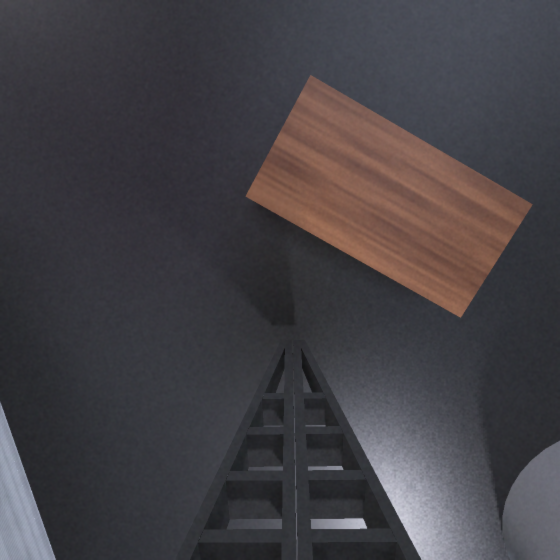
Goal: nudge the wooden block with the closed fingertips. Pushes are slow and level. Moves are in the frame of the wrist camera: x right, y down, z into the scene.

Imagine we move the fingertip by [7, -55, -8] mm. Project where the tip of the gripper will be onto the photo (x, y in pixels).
[318, 164]

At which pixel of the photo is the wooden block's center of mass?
[377, 202]

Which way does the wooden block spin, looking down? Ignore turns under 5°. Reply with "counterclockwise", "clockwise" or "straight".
clockwise

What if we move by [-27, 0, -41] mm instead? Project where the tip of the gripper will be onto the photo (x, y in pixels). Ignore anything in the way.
[174, 380]
